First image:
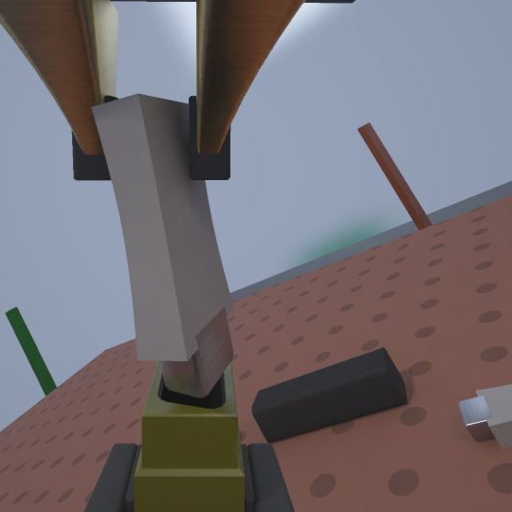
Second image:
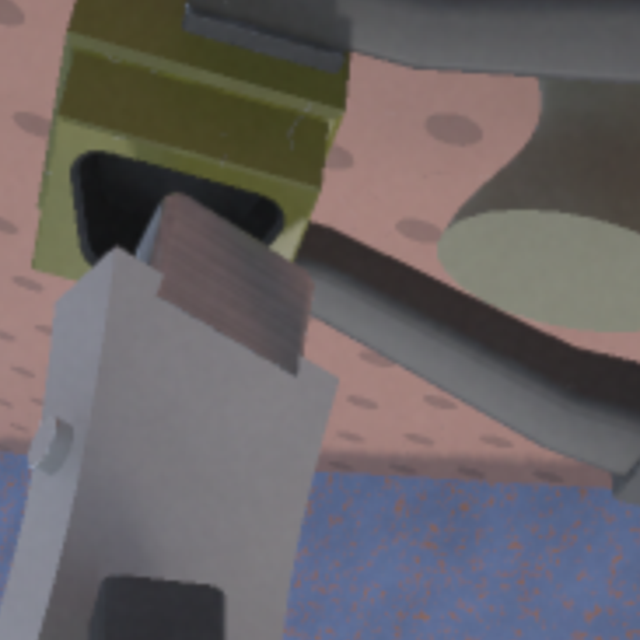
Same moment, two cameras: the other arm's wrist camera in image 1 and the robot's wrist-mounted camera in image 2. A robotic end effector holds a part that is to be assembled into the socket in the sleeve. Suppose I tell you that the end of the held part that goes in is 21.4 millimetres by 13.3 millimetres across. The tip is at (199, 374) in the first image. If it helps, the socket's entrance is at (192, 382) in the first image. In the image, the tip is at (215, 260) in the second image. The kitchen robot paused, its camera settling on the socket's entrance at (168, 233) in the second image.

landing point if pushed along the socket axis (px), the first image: (199, 393)

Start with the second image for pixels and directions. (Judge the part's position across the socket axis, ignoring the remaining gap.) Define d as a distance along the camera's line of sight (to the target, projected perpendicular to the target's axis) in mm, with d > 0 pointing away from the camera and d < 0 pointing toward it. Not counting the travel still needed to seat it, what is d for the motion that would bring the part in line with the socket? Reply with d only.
1.4
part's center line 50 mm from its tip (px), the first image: (164, 186)
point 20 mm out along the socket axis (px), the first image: (192, 309)
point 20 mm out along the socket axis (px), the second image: (144, 351)
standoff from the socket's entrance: 0.48 cm
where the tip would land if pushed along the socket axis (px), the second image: (219, 233)

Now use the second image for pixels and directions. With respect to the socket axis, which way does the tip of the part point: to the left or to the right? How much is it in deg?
right, 1.0°

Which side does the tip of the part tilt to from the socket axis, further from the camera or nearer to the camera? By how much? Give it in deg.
nearer, 10.5°

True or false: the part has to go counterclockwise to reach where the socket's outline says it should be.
True.
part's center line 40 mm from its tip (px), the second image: (156, 562)

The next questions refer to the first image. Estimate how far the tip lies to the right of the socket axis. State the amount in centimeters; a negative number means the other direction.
0.18

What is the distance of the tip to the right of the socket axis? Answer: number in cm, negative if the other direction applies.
0.18

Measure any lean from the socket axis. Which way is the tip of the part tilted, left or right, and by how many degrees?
Right, 10.5 degrees
